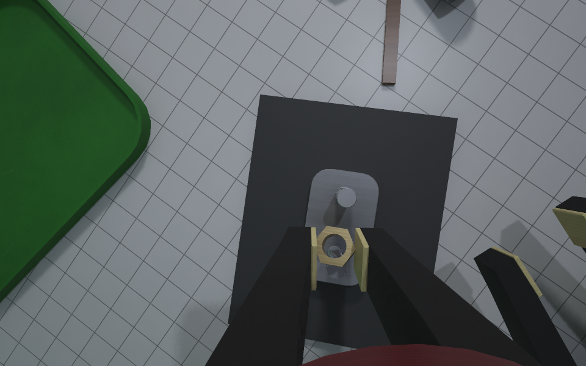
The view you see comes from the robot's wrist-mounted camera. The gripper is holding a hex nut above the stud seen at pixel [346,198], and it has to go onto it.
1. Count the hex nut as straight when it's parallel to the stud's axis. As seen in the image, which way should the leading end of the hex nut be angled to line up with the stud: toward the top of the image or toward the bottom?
top
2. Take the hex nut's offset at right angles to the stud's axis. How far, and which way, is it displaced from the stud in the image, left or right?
6 mm left
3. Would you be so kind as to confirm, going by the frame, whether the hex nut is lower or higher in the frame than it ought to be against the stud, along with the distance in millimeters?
Lower, 22 mm
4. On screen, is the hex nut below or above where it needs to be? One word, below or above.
below
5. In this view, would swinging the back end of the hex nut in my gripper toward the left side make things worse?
Yes
